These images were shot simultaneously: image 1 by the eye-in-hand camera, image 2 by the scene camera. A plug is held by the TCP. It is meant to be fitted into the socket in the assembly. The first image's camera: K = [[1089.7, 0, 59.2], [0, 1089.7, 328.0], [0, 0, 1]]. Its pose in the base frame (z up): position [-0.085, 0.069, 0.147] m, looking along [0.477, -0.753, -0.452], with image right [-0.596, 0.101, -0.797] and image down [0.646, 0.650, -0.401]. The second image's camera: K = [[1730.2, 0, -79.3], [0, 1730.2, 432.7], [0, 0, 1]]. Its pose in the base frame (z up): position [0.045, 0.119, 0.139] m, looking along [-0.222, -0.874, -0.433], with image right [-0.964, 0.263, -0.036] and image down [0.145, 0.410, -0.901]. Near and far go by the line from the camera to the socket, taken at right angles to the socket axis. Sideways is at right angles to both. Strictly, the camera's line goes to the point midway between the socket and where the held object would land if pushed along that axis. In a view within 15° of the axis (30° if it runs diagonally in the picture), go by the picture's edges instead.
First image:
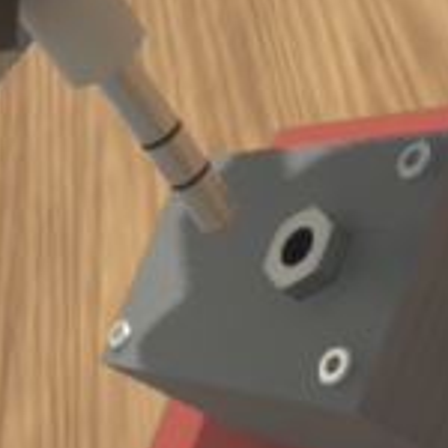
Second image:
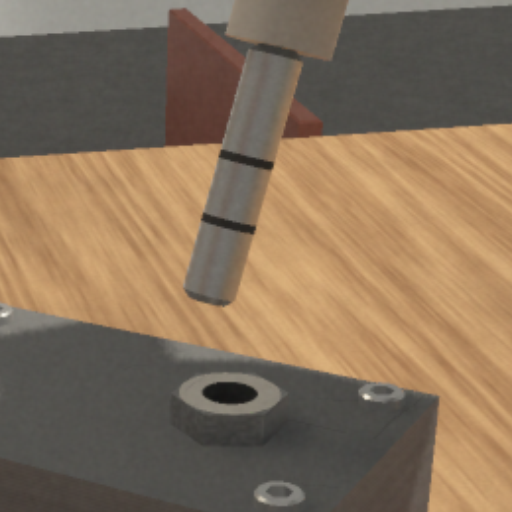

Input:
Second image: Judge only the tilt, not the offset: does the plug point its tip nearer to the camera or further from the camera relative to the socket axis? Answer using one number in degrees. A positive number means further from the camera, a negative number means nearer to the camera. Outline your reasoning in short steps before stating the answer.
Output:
If it were straight, the plug would be seen about 69° from end-on
It's seen about 84° from end-on
Its back end leans 84 - 69 = 15° further from the camera, so its tip points nearer to the camera
So: -15
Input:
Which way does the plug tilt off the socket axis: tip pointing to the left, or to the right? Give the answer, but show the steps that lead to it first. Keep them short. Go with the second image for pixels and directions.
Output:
Tip at (206, 301)
30 mm back along its center line: (277, 47)
If it were straight, that would be at (216, 47)
The difference has a component of 62.3 px to the right
At about 9.07 px/mm, that's 62.3 / 9.07 = 6.9 mm
Its back end leans asin(6.9 / 30) = 13° that way, so its tip points to the left
So: Left
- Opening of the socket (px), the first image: (297, 246)
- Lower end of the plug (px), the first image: (222, 221)
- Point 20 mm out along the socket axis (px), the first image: (196, 184)
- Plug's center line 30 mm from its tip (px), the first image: (106, 57)
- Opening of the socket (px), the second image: (229, 393)
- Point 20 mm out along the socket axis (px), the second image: (236, 235)
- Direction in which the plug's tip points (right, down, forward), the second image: [-0.23, 0.95, 0.22]
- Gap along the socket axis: 11.9 mm
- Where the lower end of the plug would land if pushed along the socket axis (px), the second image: (203, 393)
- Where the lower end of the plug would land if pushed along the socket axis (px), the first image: (281, 257)
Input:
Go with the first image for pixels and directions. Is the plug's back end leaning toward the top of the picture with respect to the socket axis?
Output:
Yes
